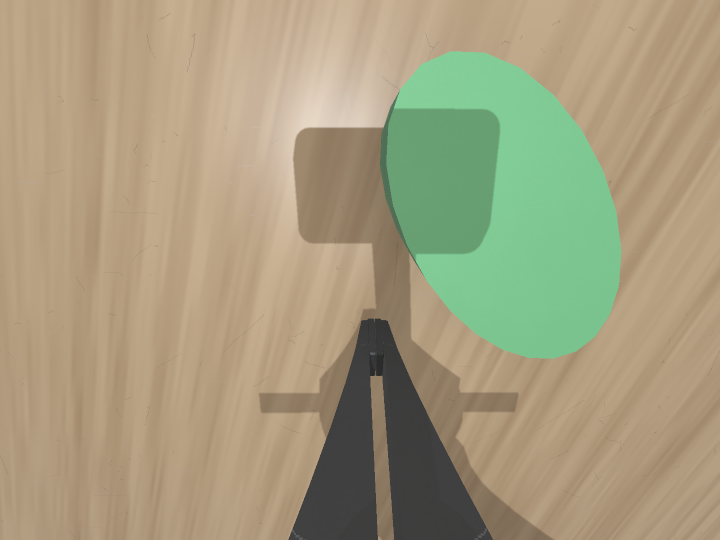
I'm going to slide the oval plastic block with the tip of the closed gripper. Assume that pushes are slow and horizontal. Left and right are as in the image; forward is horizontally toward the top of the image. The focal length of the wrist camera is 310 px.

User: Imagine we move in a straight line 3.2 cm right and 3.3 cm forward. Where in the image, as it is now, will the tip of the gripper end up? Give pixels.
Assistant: [463, 248]

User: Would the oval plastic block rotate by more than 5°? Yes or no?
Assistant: No
